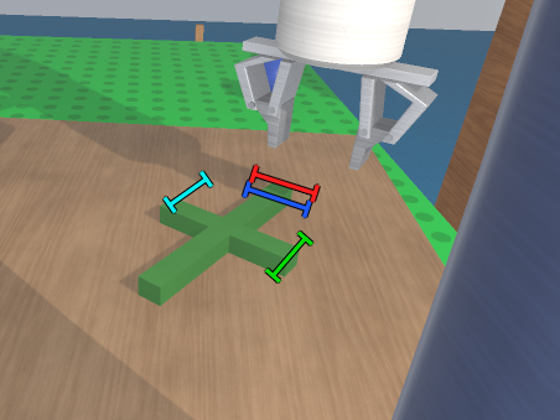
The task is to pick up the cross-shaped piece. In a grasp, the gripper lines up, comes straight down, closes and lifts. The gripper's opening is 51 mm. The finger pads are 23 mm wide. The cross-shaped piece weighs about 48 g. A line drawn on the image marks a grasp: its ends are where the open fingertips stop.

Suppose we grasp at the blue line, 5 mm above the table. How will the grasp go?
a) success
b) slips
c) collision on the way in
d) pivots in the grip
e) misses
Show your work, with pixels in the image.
Open fingertips: [247, 188] and [307, 208]
Way in: clear.
The fingers overlap it by 9 mm from their tips.
Width at the pads: 16 mm
Once gripped, the pads press on it head-on.
Weight: about 48 g
Center of mass: [225, 234], 71 mm horizontally from the middle of where it's gripped
The pads can hold that.
Answer: a
